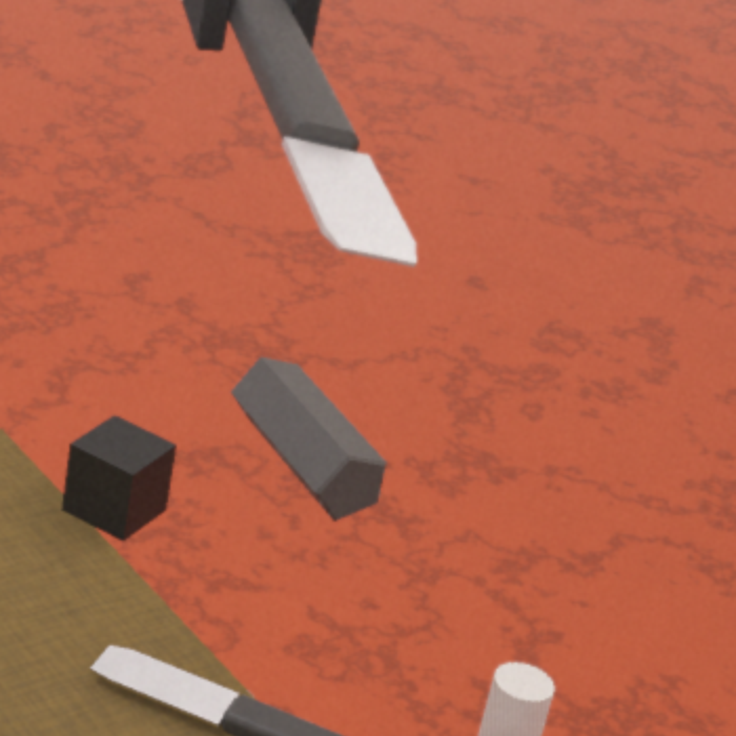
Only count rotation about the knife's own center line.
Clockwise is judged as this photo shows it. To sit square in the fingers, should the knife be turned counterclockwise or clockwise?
counterclockwise
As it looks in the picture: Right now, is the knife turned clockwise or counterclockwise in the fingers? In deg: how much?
clockwise, 10°
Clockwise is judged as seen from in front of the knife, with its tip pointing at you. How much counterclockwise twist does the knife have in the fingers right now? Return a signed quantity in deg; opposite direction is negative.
-10
